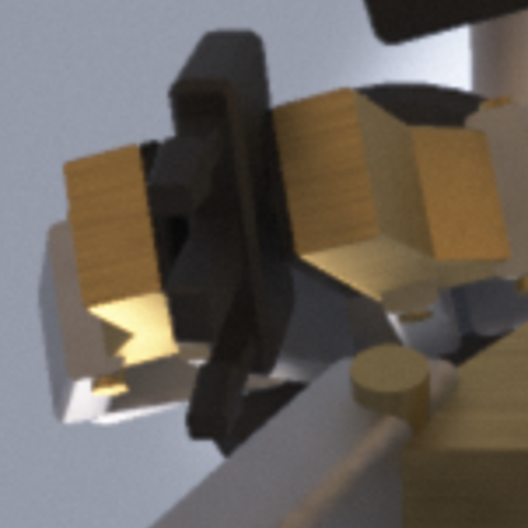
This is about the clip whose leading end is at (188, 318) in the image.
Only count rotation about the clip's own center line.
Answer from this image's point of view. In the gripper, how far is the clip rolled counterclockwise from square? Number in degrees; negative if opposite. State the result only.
-14
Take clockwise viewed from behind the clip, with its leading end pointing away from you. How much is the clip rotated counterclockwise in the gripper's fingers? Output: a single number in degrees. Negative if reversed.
+14
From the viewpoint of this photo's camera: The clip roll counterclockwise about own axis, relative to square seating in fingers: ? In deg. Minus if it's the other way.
-14
